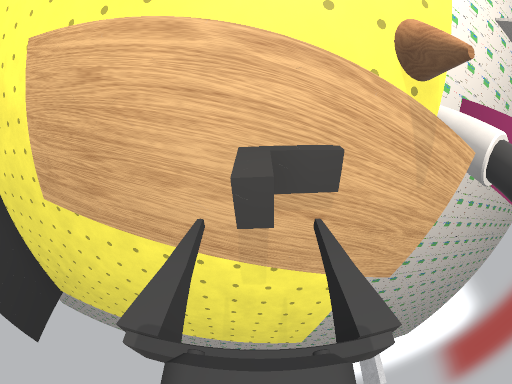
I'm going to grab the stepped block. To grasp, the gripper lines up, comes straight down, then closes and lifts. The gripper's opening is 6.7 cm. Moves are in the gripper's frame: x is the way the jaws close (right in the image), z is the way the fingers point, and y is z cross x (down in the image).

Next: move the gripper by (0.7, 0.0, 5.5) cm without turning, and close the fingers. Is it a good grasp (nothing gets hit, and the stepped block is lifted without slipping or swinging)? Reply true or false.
true

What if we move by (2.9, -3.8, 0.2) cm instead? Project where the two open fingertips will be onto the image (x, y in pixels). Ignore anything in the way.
(250, 162) and (370, 164)

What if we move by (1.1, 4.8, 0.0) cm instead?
(228, 270) and (316, 269)
